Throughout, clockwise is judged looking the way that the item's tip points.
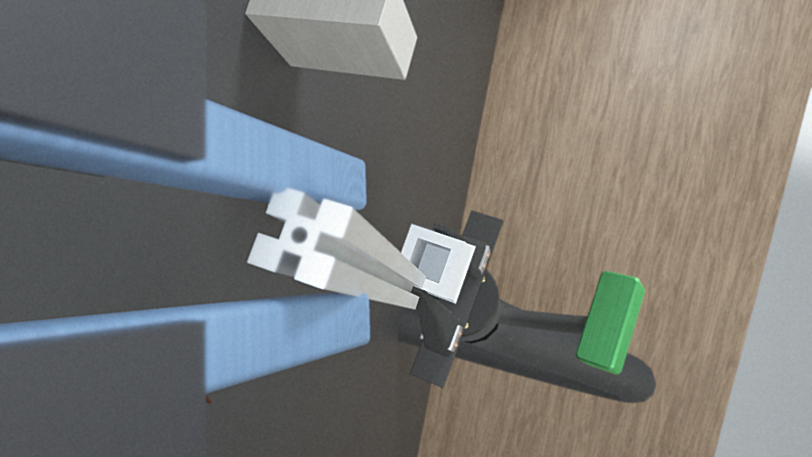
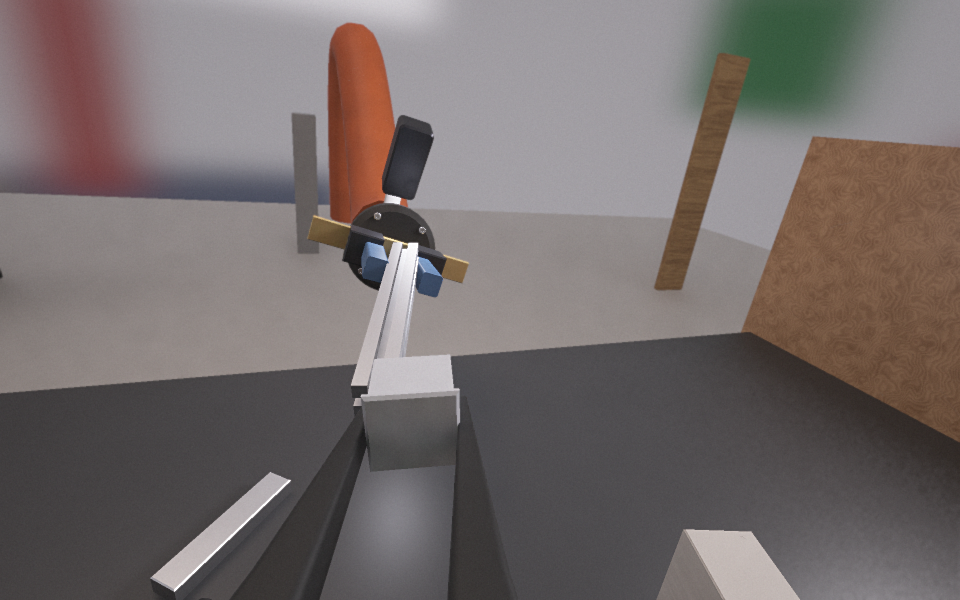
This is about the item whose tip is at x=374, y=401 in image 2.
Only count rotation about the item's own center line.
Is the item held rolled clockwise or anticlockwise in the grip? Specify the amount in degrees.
20 degrees clockwise
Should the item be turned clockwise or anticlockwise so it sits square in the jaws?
Anticlockwise
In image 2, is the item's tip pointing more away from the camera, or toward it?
Toward
